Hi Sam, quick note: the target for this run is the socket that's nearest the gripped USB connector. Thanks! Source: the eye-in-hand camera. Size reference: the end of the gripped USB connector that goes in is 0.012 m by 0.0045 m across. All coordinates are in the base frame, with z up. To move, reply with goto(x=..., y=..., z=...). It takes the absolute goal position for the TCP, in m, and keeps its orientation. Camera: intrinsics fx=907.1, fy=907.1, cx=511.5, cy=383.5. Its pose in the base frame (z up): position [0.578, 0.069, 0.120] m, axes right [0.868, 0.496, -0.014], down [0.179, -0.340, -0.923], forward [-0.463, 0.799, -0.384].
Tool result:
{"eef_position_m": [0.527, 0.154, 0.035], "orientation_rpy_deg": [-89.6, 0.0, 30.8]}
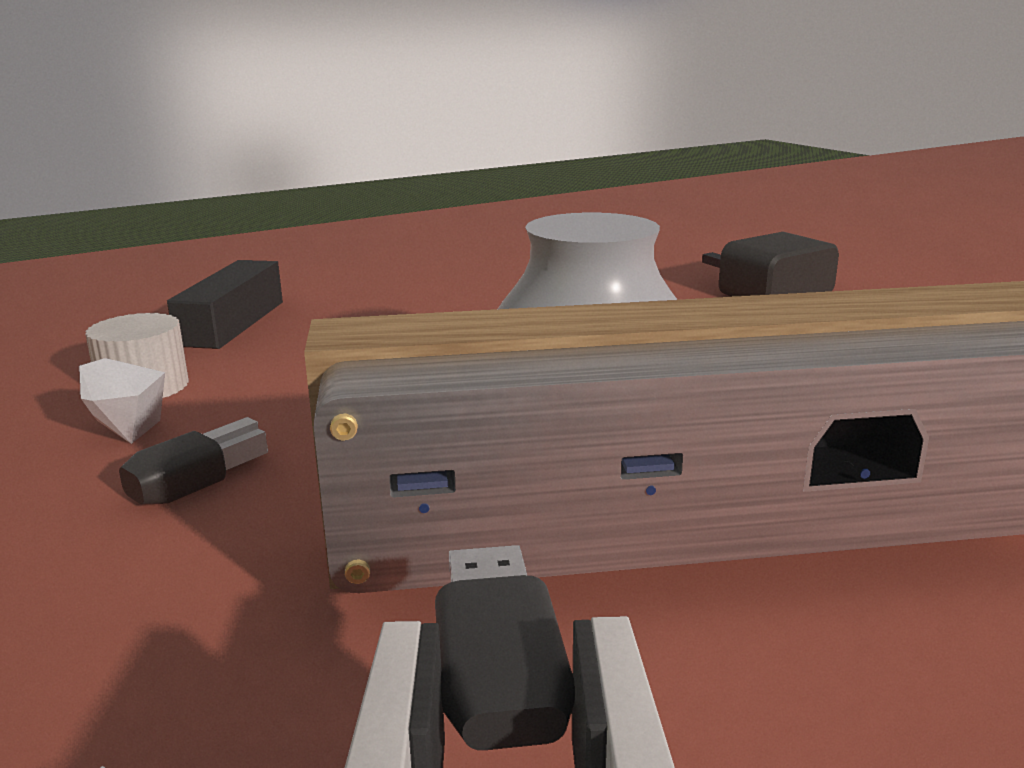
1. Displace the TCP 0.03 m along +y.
goto(x=0.527, y=0.184, z=0.035)
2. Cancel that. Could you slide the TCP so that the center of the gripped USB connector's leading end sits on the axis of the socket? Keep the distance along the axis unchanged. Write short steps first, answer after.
Now at [0.527, 0.154, 0.035]
Move by [-0.007, -0.006, 0.002]
x: 0.527 - 0.007 = 0.520
y: 0.154 - 0.006 = 0.148
z: 0.035 + 0.002 = 0.037
Answer: goto(x=0.520, y=0.148, z=0.037)
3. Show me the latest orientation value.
[-89.6, 0.0, 30.8]
